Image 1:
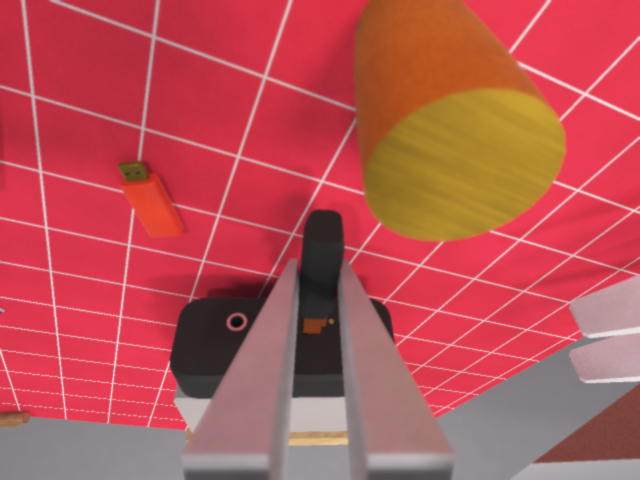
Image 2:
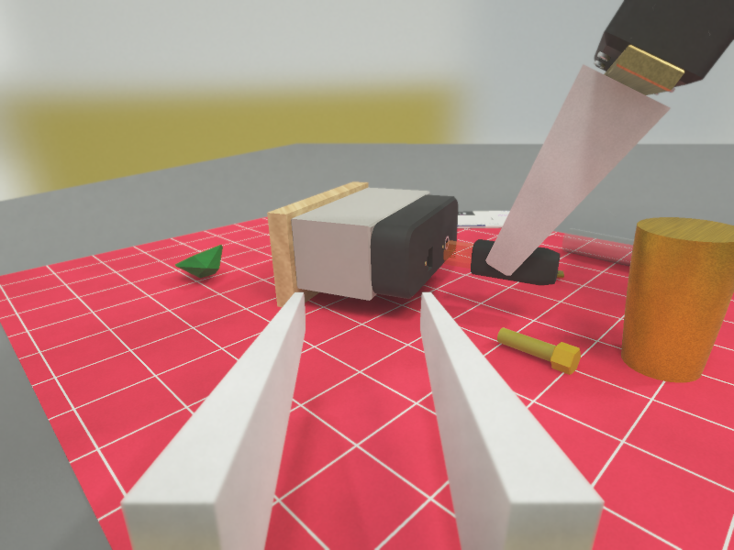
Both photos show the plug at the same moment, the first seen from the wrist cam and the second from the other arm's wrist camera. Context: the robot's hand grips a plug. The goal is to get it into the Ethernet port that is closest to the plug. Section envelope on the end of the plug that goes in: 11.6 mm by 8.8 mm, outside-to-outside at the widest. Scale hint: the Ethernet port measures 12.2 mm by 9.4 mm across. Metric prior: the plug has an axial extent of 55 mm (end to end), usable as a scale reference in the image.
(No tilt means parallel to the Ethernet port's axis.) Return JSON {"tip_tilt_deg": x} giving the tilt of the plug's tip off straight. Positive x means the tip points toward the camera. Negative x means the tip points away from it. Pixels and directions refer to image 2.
{"tip_tilt_deg": -2}

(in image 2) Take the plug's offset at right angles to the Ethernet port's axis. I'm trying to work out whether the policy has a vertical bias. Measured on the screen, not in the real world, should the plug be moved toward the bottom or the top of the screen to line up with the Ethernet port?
Bottom

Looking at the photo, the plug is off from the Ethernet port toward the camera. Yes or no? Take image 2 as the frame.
Yes

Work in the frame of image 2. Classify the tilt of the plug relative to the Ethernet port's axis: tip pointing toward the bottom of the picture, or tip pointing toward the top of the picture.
up

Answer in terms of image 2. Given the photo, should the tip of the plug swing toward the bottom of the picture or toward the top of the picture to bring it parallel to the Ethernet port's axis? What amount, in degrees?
2° down
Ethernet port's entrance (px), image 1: x=311, y=321
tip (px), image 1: x=311, y=320
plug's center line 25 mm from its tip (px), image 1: x=317, y=283
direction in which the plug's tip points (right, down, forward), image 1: [-0.09, 0.67, 0.74]
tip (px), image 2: x=446, y=252
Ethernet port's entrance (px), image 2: x=430, y=258
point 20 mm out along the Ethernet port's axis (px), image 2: x=467, y=263
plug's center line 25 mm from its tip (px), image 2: x=494, y=259
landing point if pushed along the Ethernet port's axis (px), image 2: x=430, y=250
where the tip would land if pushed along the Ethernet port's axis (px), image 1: x=311, y=331
